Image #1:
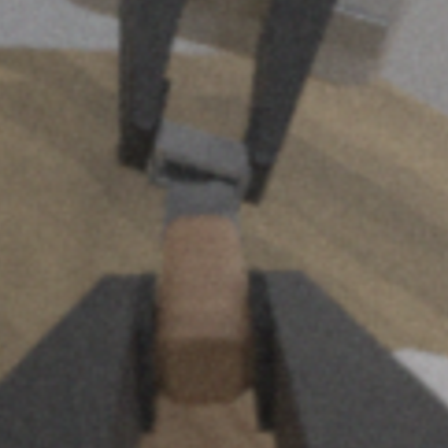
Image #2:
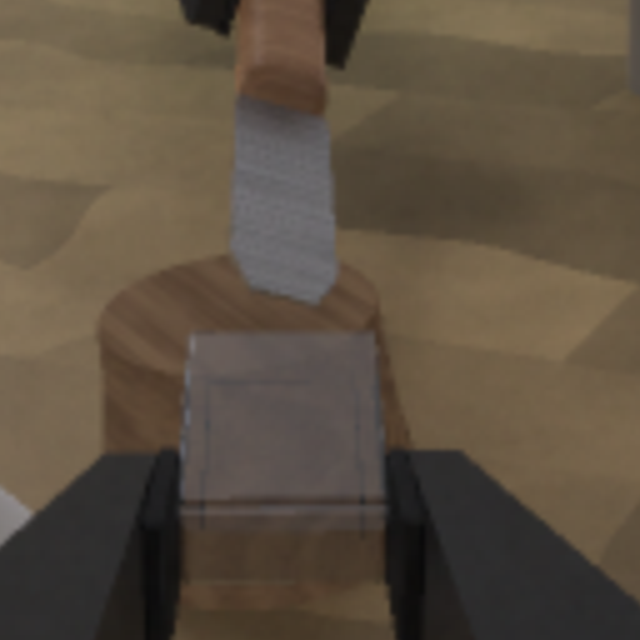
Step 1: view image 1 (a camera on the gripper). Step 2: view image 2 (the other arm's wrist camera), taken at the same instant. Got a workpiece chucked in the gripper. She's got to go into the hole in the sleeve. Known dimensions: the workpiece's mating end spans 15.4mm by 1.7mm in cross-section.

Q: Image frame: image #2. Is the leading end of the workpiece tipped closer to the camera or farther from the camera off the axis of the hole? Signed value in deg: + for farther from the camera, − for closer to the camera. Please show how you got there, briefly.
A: Leading end at (283, 297)
50 mm back along its center line: (281, 127)
If it were straight, that would be at (281, 132)
The difference has a component of 5.6 px closer to the camera
At about 5.87 px/mm, that's 5.6 / 5.87 = 1.0 mm
Its back end leans asin(1.0 / 50) = 1° that way, so its leading end points farther from the camera
So: 1
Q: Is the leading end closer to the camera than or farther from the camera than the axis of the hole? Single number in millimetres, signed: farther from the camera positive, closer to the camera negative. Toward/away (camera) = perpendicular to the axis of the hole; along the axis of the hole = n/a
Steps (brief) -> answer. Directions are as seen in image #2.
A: Image #2: leading end at (283, 297), hole at (281, 363)
Image #1: leading end at (200, 184), hole at (198, 179)
Let g be the gap along the axis, d the offset away from image #2's camera, and s the offset to the right in image #2
s ≈ 0.2 mm
In image #2 it looks 8.9 mm out along the axis: 0.55 g - 0.83 d = 8.9
In image #1 it looks 1.1 mm out along the axis: 0.22 g + 0.93 d - 0.28 s = 1.1
Solving: g = 13.3 mm, d = -1.9 mm
So: -1.9
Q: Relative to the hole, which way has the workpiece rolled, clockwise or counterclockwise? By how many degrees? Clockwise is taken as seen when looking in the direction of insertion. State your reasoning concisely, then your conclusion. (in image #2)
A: Across its leading end, its midline runs from (249, 288) to (316, 306)
Matched to the hole, that would run from (247, 297) to (318, 297)
So it's rolled about 18° counterclockwise
So: 18° counterclockwise
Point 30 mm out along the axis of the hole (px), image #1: (198, 209)
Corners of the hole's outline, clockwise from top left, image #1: (165, 159), (237, 181), (231, 198), (160, 177)
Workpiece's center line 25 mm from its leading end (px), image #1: (200, 209)
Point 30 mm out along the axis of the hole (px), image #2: (280, 248)
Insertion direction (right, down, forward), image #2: [0.01, 0.63, -0.78]
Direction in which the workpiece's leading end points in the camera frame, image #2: [0.01, 0.64, -0.77]
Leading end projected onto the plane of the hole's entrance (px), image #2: (283, 351)
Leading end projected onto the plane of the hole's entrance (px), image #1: (200, 171)
